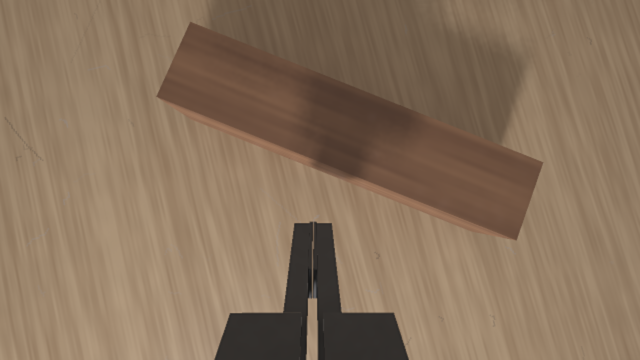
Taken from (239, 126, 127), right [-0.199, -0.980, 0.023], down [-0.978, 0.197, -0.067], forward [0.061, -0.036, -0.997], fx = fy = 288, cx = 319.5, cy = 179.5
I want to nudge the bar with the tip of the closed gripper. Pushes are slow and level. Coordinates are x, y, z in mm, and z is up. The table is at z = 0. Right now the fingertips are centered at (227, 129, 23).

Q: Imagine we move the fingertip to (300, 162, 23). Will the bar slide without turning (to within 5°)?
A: No

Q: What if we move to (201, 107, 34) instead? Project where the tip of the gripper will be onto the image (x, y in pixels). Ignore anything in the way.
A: (397, 306)
